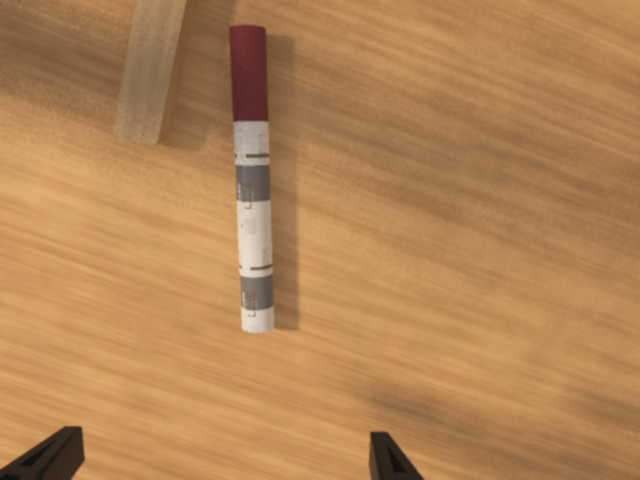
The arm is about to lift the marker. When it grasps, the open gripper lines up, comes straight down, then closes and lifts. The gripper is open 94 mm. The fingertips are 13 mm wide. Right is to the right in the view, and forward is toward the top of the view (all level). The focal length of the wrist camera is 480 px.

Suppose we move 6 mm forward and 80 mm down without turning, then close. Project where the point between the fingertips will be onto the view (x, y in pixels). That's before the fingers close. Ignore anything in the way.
(257, 330)

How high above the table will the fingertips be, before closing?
14 mm

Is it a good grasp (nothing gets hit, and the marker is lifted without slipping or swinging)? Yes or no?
No
